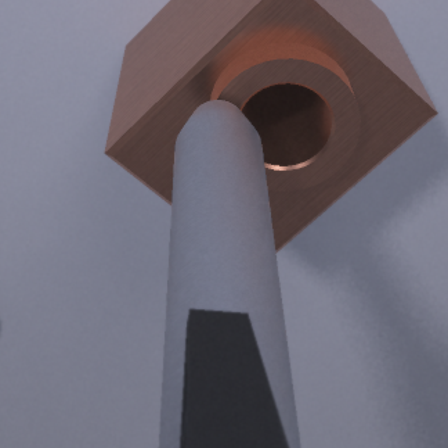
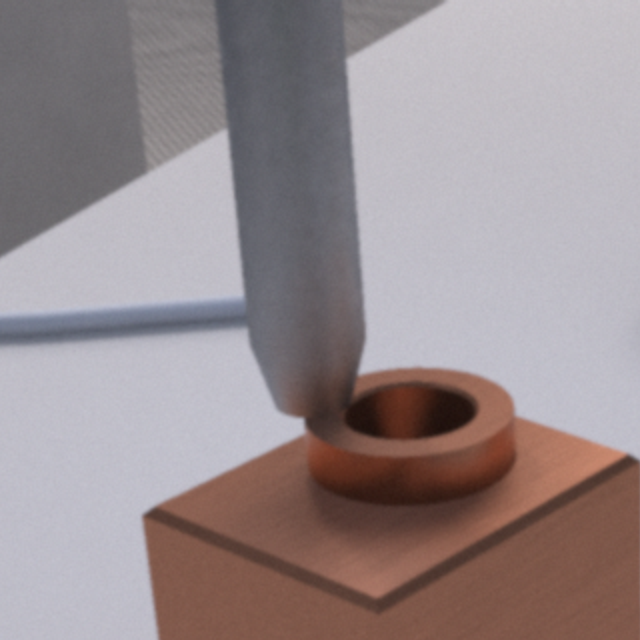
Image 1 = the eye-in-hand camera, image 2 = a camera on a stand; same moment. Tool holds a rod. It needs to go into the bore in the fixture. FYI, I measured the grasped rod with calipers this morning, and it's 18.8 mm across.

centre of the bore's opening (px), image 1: (285, 127)
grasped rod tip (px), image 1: (217, 124)
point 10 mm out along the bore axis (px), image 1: (289, 149)
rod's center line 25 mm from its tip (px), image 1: (219, 186)
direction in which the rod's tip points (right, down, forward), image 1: [-0.01, -0.35, 0.94]
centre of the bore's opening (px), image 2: (409, 410)
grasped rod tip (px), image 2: (313, 402)
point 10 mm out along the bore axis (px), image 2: (405, 354)
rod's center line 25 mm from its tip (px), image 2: (301, 259)
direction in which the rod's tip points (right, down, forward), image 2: [0.00, 0.88, 0.48]
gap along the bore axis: 1.5 mm
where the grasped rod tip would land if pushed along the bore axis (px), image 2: (314, 410)
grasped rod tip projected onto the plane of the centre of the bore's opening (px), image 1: (217, 121)
